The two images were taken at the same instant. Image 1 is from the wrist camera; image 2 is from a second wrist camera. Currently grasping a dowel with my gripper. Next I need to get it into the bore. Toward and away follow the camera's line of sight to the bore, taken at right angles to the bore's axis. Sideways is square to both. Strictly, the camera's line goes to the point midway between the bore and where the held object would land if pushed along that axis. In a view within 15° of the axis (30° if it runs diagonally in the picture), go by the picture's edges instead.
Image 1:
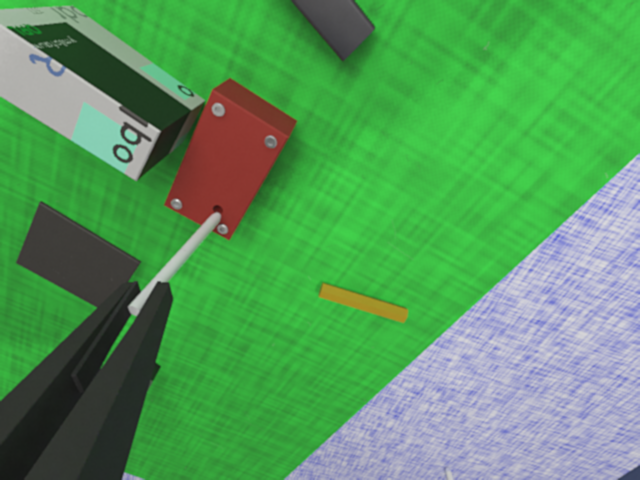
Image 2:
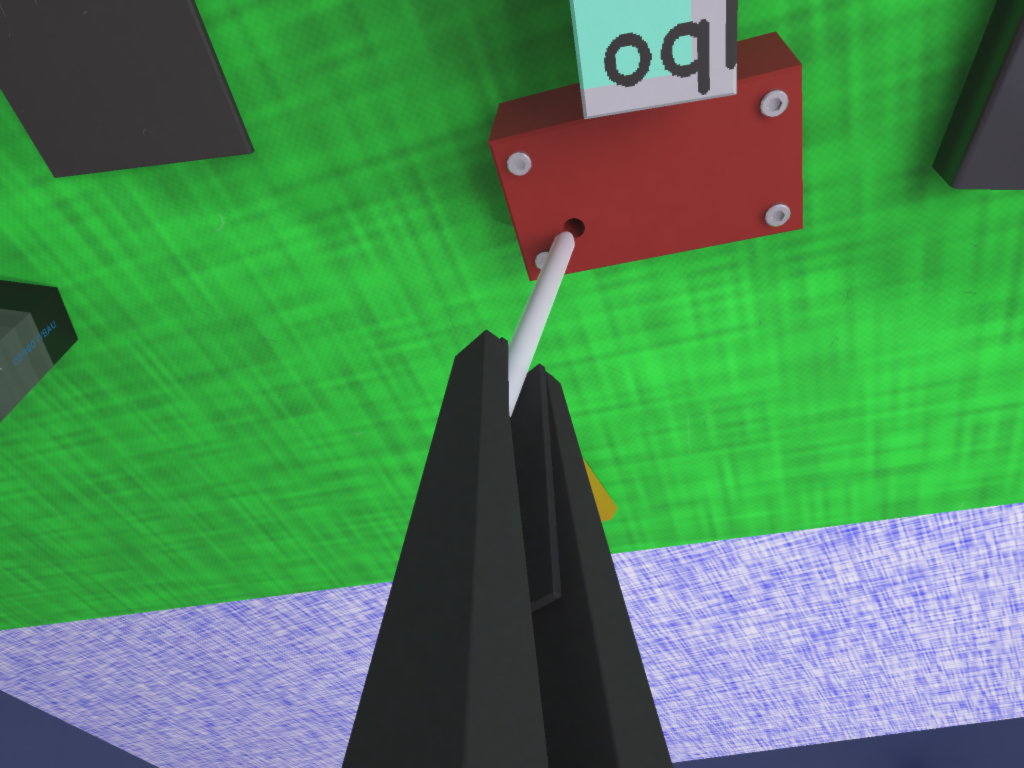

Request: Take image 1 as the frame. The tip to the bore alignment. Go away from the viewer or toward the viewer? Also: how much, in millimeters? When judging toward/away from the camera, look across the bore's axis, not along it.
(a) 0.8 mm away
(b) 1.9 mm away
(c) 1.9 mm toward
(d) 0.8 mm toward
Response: c

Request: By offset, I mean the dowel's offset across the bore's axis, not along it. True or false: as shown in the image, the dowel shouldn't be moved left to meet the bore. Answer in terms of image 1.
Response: False

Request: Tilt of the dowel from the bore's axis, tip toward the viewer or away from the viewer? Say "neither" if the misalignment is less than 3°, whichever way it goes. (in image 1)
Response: toward

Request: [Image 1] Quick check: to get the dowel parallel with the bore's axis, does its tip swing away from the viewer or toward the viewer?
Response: away

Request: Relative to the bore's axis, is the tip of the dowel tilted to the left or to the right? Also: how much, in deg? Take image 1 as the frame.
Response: 5° right

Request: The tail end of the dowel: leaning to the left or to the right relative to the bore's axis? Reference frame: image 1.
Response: left
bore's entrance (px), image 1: (217, 209)
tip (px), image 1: (217, 215)
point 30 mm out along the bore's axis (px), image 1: (194, 244)
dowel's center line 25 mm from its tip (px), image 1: (190, 246)
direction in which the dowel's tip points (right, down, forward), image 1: [0.25, -0.58, 0.78]
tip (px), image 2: (566, 238)
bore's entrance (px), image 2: (573, 228)
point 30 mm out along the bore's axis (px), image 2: (571, 302)
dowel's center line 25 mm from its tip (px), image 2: (545, 290)
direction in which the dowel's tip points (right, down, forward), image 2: [0.23, -0.59, 0.78]
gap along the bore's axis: 1.3 mm
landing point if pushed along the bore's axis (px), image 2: (566, 235)
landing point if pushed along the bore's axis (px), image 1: (218, 214)

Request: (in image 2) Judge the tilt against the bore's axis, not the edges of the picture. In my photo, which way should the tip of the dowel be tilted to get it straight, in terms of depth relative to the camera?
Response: Toward the camera

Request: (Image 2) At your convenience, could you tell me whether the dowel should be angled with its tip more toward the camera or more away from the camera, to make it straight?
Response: Toward

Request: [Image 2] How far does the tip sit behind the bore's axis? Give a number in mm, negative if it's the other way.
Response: 1.8

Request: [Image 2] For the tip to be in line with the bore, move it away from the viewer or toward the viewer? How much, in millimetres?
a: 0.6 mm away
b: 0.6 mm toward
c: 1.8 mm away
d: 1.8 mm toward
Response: d
